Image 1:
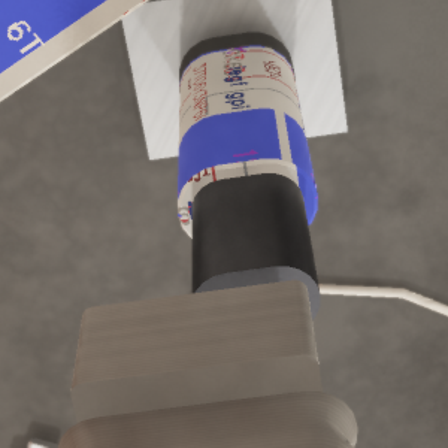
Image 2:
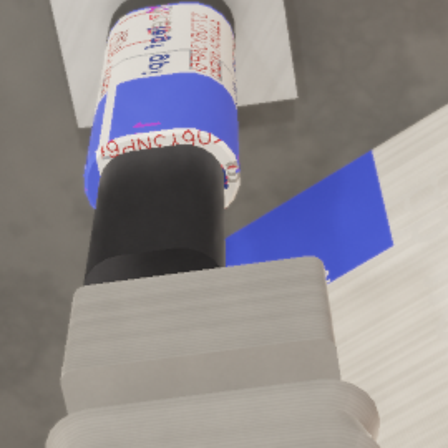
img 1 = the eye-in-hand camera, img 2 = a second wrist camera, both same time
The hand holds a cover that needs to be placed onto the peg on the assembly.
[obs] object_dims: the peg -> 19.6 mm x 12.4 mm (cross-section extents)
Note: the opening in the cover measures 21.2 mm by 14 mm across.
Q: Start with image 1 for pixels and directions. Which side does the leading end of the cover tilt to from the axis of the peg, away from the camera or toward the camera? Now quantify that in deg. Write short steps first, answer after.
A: If it were straight, the cover would be seen about 39° from end-on
It's seen about 39° from end-on
Its rear end leans 39 - 39 = 0°
Answer: 0 degrees
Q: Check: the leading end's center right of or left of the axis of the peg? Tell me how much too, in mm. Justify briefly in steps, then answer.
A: Leading end at [205, 363], peg at [255, 304]
Gap along the axis ≈ 12.8 mm
Pushed straight on, it lands at [204, 307]
Its miss has a component of 51.1 px left
Scale that way ≈ 6.62 px/mm
Offset = 51.1 / 6.62 = 7.7 mm
Answer: Left, 7.7 mm
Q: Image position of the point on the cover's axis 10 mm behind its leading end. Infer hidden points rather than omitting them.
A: [206, 412]
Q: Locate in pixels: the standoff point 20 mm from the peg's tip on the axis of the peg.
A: [263, 395]
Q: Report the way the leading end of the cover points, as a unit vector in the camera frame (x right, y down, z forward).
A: [0.00, -0.37, 0.93]
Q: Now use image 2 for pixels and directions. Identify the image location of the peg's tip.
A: [154, 289]
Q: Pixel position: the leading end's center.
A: [211, 348]
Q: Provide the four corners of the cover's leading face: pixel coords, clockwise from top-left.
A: [71, 286], [322, 252], [345, 408], [107, 438]
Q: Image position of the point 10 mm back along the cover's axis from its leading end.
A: [211, 403]
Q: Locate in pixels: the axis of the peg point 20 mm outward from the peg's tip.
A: [147, 391]
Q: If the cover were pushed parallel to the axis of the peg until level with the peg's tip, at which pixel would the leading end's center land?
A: [211, 286]
